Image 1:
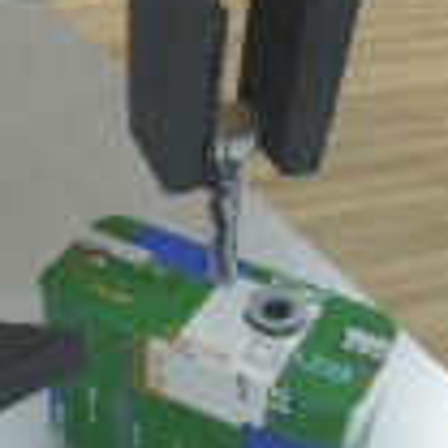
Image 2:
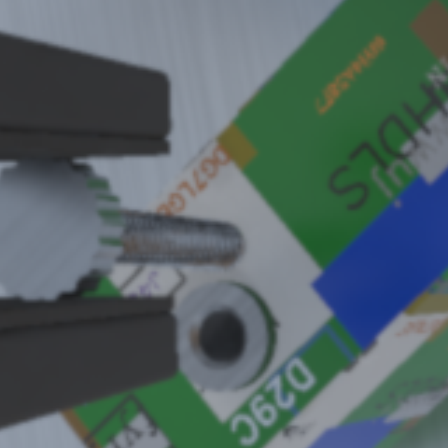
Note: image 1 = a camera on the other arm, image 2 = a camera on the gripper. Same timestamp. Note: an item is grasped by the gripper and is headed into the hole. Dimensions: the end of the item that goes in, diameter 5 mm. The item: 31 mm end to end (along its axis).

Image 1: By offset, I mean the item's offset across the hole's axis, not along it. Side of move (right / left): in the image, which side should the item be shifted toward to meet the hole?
Right
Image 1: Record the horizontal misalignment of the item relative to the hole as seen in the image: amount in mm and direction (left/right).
9.9 mm left
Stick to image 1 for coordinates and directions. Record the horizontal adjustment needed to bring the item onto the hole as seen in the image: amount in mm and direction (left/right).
9.9 mm right
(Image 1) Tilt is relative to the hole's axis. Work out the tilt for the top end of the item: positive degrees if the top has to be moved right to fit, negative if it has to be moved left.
+3°
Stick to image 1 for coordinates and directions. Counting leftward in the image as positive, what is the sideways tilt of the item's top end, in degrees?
3°
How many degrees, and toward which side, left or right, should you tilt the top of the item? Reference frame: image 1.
3 degrees, right
